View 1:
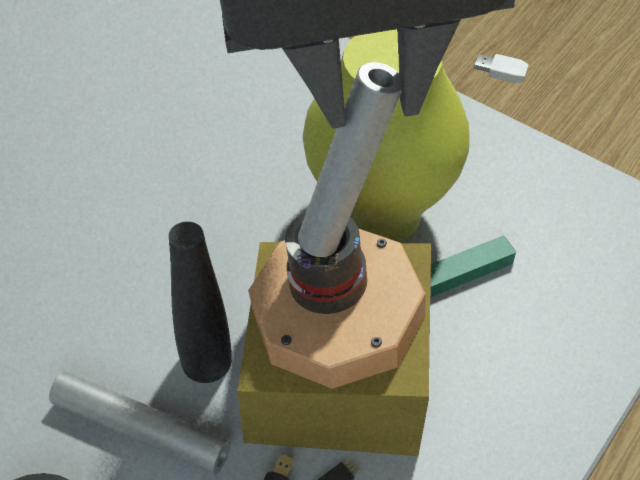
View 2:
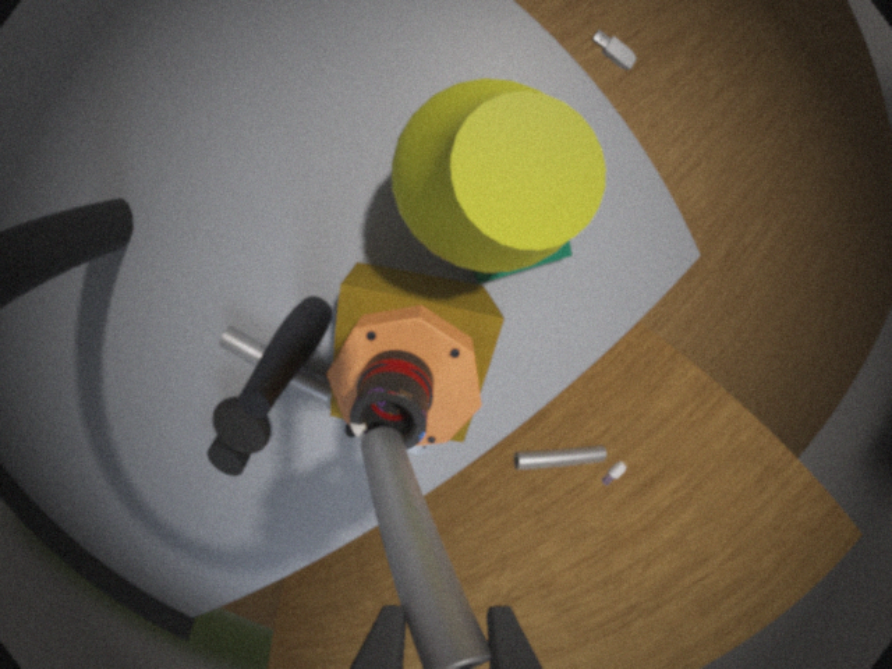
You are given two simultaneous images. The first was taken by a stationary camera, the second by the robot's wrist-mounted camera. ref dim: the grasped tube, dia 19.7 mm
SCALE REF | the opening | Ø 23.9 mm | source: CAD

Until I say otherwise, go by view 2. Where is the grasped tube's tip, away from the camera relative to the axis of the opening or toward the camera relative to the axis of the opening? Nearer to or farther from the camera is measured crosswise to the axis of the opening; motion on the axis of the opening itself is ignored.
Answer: away
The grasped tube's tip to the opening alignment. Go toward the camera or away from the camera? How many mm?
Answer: toward, 7.7 mm
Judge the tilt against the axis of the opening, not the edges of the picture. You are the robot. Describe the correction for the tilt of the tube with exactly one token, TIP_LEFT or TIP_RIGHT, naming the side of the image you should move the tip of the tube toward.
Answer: TIP_RIGHT
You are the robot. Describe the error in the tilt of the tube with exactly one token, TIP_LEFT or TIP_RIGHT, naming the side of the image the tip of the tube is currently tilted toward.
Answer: TIP_LEFT
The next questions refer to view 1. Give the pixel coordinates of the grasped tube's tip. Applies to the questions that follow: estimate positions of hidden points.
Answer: (317, 241)
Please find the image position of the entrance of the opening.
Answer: (322, 236)
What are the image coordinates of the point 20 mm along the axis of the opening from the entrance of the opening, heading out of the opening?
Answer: (318, 209)
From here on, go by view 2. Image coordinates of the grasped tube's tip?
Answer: (381, 443)
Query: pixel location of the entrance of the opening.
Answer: (387, 424)
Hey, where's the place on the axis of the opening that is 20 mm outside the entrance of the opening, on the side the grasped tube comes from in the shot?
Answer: (380, 454)
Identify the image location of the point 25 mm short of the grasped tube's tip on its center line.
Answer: (392, 482)
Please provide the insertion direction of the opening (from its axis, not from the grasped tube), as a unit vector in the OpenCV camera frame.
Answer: [0.01, -0.40, 0.92]
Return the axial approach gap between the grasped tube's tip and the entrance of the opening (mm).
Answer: 5.7 mm
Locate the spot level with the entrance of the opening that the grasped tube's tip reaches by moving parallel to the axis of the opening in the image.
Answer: (383, 435)
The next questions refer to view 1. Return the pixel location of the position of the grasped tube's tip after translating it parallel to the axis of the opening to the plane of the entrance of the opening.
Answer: (318, 248)
